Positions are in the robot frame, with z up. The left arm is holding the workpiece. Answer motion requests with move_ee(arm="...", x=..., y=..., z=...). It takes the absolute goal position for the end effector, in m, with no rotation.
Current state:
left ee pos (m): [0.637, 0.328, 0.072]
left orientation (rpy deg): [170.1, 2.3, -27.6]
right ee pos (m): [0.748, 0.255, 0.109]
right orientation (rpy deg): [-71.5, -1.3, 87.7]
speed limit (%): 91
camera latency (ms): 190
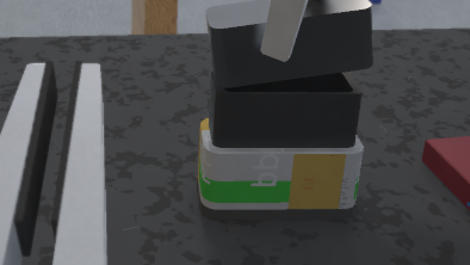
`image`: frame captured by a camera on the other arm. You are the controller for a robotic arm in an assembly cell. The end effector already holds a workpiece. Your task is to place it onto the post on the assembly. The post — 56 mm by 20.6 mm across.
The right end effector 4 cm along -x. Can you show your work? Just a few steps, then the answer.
Now at [0.748, 0.255, 0.109]
Move by [-0.040, 0.000, 0.000]
x: 0.748 - 0.040 = 0.708
y: 0.255 + 0.000 = 0.255
z: 0.109 + 0.000 = 0.109
So: move_ee(arm="right", x=0.708, y=0.255, z=0.109)
